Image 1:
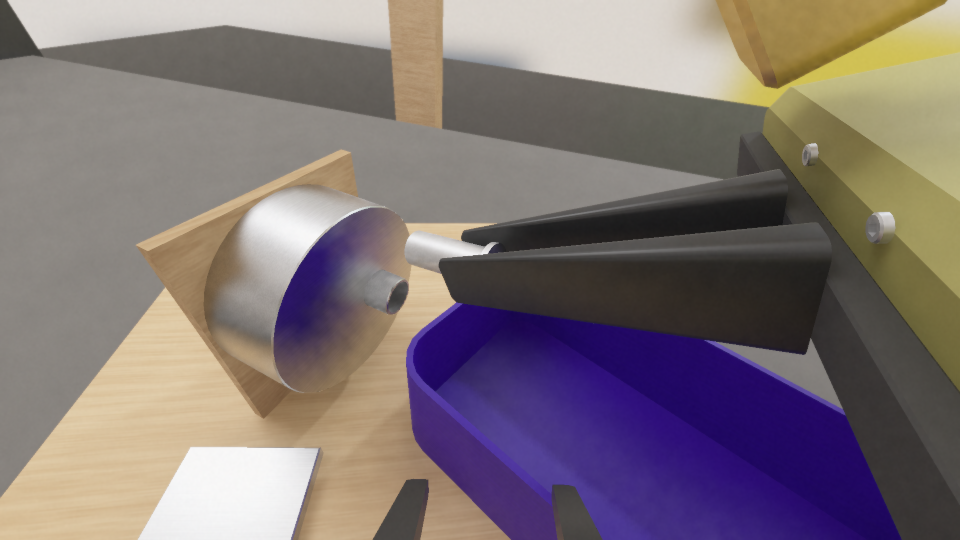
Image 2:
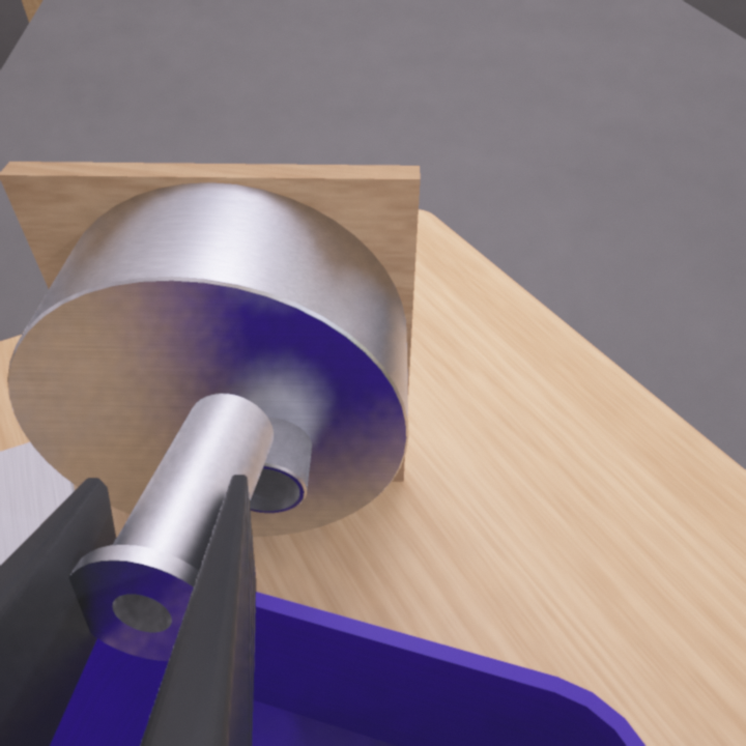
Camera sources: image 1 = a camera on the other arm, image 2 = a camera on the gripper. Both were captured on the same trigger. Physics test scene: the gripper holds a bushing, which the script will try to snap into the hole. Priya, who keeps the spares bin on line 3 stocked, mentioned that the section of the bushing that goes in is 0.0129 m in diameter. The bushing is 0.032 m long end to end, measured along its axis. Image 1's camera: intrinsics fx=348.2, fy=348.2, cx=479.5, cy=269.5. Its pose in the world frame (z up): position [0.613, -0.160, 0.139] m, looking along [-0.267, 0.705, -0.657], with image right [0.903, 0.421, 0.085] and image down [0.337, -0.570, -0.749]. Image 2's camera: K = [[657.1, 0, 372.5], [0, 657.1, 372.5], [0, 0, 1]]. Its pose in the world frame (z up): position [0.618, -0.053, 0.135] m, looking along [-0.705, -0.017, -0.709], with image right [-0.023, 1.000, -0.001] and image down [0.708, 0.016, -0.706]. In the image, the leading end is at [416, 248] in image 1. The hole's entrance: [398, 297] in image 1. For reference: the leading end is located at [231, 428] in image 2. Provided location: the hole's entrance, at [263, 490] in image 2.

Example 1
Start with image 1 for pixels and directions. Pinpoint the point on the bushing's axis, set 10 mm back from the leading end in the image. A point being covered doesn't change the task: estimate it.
[438, 254]

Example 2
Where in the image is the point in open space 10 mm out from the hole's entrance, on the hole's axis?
[418, 305]

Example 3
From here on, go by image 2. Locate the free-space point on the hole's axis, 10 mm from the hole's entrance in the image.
[255, 536]

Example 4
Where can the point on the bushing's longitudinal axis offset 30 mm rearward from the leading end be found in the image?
[150, 596]

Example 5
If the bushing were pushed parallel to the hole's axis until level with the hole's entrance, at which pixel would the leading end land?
[242, 380]

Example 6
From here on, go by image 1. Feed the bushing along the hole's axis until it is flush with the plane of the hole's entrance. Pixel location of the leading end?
[393, 239]

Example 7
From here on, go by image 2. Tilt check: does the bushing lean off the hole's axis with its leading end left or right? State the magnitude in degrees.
right, 8.4°

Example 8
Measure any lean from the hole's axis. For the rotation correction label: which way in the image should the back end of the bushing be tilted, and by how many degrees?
Right, 8.4°

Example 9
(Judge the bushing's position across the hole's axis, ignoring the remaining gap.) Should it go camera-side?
No.

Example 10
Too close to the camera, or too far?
Too close.

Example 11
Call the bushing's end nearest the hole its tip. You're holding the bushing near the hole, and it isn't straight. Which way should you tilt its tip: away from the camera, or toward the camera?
toward

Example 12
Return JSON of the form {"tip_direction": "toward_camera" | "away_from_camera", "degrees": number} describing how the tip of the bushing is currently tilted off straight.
{"tip_direction": "away_from_camera", "degrees": 9.3}

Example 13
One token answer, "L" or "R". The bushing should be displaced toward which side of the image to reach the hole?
R

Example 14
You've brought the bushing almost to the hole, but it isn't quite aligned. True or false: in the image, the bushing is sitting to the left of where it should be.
True
